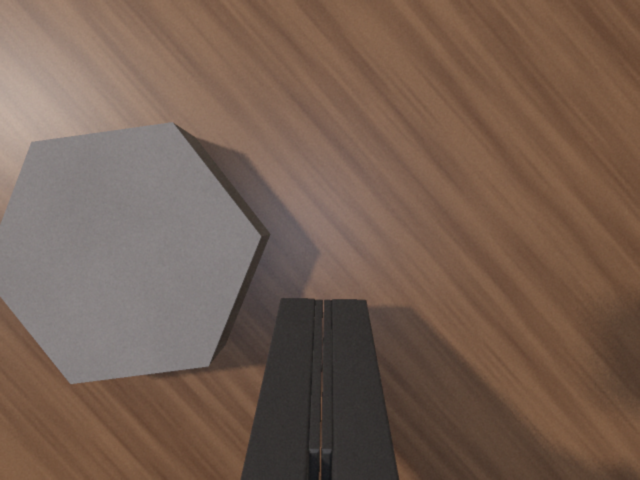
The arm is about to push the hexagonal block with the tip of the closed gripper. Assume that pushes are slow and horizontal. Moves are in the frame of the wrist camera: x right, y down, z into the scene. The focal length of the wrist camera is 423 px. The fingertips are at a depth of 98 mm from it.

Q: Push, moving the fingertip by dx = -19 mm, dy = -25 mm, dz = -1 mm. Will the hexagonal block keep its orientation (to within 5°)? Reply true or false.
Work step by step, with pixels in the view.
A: The push goes from [322, 330] to [240, 220].
In the view, it goes mostly up.
The center of mass is at [137, 252]. Projected to the push's height, it's at [129, 253].
The push's line passes right of the center of mass.
Pushing up, right of the center of mass, turns it counterclockwise.
Answer: false
